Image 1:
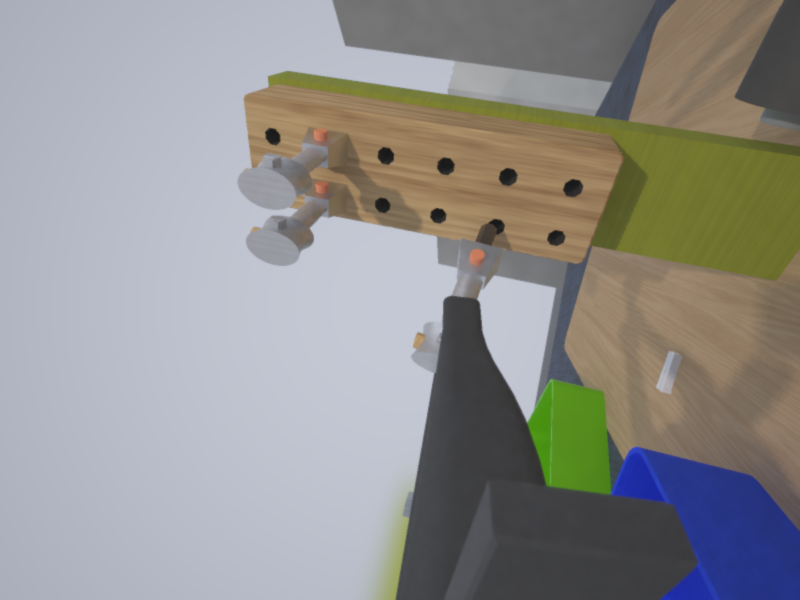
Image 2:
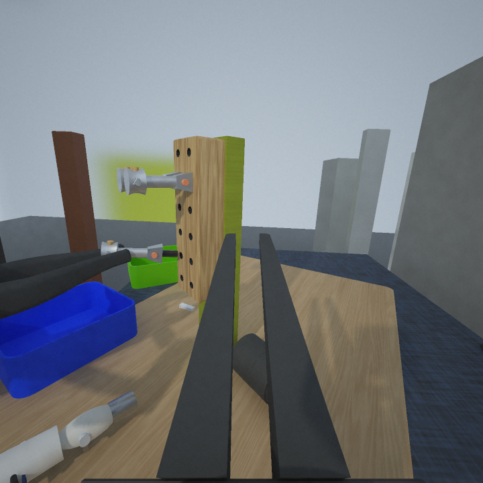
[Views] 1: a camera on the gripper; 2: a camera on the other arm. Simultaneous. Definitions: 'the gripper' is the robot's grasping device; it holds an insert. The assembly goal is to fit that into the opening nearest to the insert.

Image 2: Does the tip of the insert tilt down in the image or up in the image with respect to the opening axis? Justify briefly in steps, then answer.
Tip at (177, 253)
50 mm back along its center line: (125, 252)
If it were straight, that would be at (127, 262)
The difference has a component of 10.6 px up in the image
At about 1.03 px/mm, that's 10.6 / 1.03 = 10.3 mm
Its rear end leans asin(10.3 / 50) = 12° that way, so its tip points down in the image
So: Down

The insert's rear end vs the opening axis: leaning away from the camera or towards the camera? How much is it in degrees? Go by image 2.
Away, 16°

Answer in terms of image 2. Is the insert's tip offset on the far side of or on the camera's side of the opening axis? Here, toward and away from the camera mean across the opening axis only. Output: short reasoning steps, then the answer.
Image 2: tip at (177, 253), opening at (181, 255)
Image 1: tip at (488, 229), opening at (496, 226)
Let g be the gap along the axis, d the offset away from image 2's camera, and s the offset downward in image 2
s ≈ -2.8 mm
In image 2 it looks 3.5 mm out along the axis: 0.91 g + 0.41 d = 3.5
In image 1 it looks 1.6 mm out along the axis: 0.41 g + 0.88 d - 0.25 s = 1.6
Solving: g = 4.3 mm, d = -1.0 mm
So: Camera's side

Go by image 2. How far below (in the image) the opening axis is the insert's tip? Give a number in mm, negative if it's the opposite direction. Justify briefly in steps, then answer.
Tip at (177, 253), opening at (181, 255)
Gap along the axis ≈ 4.2 mm
Pushed straight in, it lands at (181, 252)
Its miss has a component of 2.6 px up in the image
Scale that way ≈ 0.92 px/mm
Offset = 2.6 / 0.92 = 2.8 mm
So: -2.8
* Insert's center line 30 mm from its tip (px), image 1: (470, 279)
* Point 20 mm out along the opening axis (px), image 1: (492, 247)
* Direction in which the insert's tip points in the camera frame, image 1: [0.35, -0.77, 0.54]
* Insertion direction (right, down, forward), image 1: [0.24, -0.56, 0.80]
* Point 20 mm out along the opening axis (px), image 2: (163, 259)
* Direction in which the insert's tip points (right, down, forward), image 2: [0.93, 0.04, 0.37]
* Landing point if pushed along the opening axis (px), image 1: (489, 225)

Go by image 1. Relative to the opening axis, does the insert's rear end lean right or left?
Left

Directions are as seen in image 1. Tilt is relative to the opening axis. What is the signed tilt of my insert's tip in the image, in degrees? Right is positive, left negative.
7°

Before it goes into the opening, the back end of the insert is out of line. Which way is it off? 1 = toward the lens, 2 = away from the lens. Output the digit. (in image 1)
2

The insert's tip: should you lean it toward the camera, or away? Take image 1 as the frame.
away
